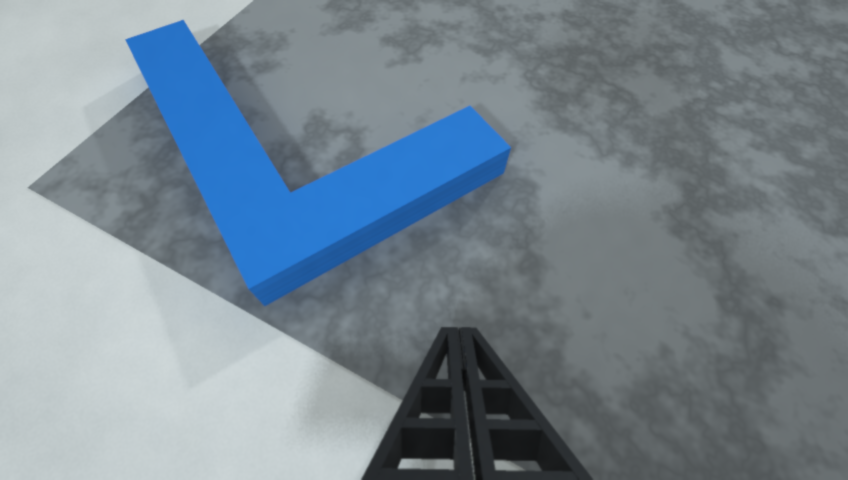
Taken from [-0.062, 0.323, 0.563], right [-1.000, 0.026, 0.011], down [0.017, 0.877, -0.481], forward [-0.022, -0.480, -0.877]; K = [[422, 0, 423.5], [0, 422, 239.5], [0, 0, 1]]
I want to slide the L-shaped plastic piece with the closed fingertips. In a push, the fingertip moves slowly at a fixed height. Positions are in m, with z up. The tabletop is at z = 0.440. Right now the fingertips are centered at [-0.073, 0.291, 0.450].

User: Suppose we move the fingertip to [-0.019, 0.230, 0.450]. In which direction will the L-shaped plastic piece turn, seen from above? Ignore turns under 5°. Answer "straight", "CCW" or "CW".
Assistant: straight

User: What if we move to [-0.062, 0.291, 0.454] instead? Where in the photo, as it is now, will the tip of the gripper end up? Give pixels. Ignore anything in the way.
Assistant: [418, 334]

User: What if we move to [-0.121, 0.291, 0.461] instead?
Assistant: [654, 321]

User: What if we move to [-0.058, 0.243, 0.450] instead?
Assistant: [403, 192]

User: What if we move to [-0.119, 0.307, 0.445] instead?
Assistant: [630, 395]

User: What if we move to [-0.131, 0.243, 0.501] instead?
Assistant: [723, 53]
